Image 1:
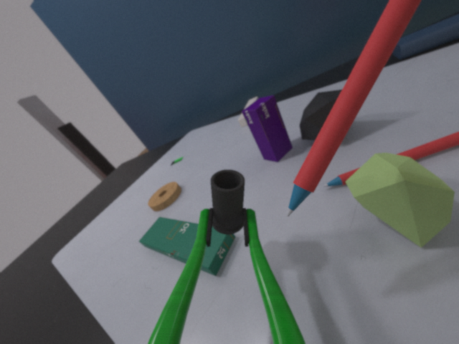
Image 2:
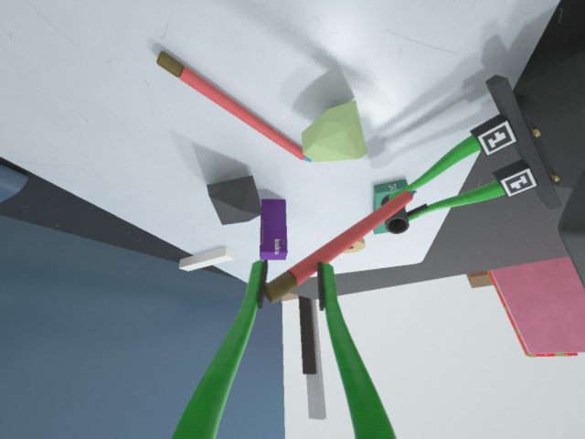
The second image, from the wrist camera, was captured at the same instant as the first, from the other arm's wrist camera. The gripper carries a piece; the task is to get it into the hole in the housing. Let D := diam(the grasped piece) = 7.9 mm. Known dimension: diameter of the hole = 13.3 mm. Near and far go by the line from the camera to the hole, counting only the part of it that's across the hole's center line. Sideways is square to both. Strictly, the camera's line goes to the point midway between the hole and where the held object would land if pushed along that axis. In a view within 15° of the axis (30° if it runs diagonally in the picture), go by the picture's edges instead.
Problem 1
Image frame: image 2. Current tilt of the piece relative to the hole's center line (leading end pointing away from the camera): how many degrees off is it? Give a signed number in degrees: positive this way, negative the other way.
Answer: 18

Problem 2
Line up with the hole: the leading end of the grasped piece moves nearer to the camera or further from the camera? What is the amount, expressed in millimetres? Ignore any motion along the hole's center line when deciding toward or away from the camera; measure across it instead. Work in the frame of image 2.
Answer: Further, 29.3 mm

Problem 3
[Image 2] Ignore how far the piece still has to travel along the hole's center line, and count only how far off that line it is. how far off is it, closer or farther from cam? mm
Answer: closer, 29.3 mm

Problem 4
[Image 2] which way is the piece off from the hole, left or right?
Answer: right

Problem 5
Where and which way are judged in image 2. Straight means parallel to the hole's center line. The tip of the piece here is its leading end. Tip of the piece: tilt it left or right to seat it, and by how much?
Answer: Left by 30°

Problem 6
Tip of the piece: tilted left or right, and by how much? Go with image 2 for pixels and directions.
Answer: Right by 30°
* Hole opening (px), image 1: (227, 179)
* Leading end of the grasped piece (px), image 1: (287, 216)
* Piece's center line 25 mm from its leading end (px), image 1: (320, 156)
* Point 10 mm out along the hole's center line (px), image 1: (227, 162)
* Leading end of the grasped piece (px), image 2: (415, 190)
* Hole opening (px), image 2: (397, 225)
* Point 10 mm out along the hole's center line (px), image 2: (398, 234)
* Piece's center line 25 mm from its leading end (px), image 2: (397, 203)
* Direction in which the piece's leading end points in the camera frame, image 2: [0.74, -0.39, 0.54]
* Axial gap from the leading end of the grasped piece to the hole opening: 2.9 mm
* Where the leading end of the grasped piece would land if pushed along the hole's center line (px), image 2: (415, 188)
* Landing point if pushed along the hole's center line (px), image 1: (285, 221)
